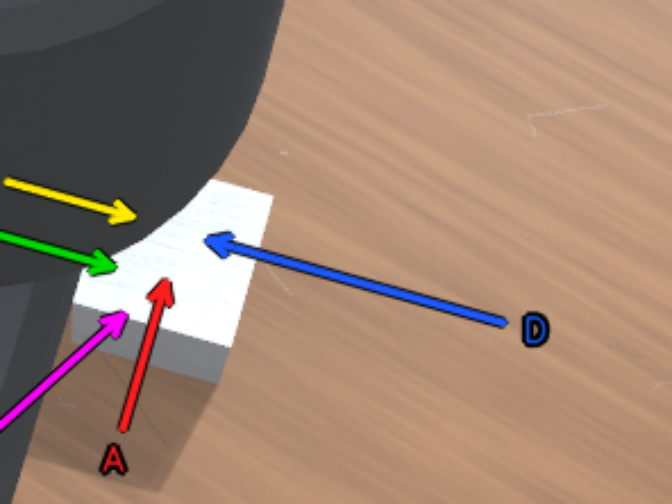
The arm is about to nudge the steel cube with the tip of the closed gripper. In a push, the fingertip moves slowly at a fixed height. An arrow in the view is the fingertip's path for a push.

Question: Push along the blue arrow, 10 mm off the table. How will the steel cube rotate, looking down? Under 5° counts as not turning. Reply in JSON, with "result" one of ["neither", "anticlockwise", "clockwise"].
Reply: {"result": "anticlockwise"}
